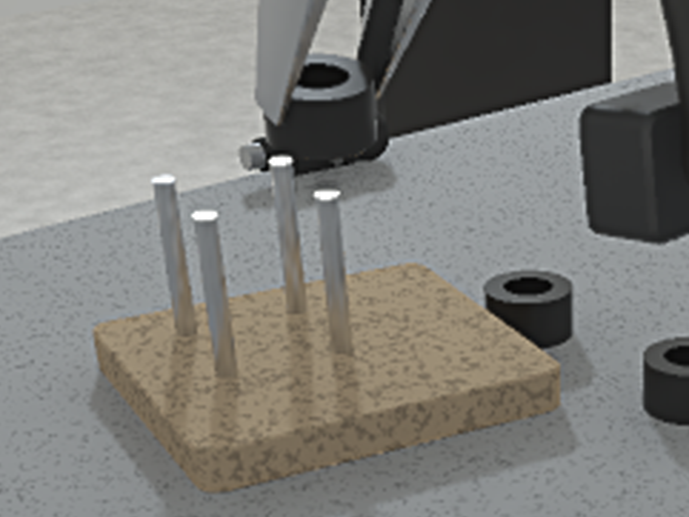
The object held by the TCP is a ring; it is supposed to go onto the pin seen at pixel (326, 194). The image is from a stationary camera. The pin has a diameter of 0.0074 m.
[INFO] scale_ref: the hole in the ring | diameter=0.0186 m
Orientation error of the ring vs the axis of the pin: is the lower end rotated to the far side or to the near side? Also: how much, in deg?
Far side, 9 deg
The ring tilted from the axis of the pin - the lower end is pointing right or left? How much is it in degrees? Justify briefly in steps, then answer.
Lower end at (321, 136)
10 mm back along its center line: (319, 103)
If it were straight, that would be at (318, 101)
The difference has a component of 0.9 px right
At about 3.46 px/mm, that's 0.9 / 3.46 = 0.3 mm
Its top leans asin(0.3 / 10) = 2° that way, so its lower end points left
Answer: Left, 2 deg
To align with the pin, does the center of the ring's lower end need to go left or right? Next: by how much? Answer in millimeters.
Left, 0.3 mm
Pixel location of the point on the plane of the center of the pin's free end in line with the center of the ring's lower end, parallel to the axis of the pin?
(331, 232)
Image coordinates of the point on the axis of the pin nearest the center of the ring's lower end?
(317, 102)
